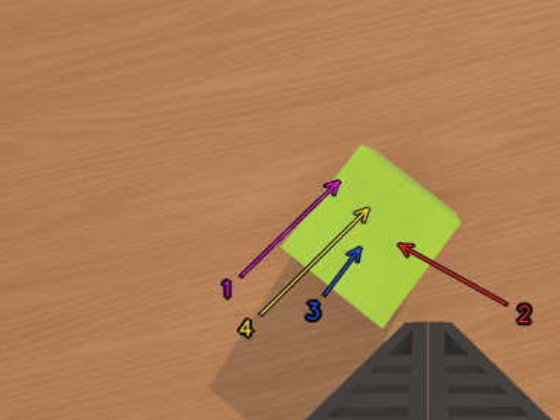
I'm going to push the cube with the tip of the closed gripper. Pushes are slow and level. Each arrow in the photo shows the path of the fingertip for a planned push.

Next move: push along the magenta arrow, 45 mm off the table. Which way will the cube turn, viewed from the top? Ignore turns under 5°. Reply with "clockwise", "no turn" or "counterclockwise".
clockwise
